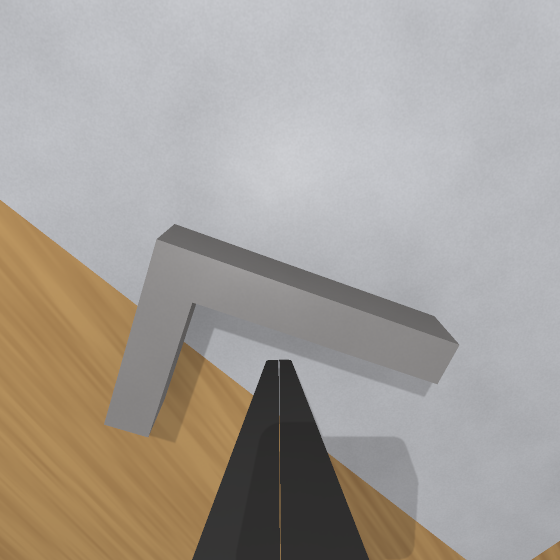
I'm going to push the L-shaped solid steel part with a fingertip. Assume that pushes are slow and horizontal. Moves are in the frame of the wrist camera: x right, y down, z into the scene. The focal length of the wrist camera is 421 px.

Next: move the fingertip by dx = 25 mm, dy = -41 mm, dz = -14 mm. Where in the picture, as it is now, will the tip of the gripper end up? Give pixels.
[364, 239]

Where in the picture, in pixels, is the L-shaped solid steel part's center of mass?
[250, 319]

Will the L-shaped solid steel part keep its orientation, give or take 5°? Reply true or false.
false

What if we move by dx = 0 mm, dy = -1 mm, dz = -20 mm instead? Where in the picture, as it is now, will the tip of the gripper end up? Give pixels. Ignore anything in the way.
[278, 379]
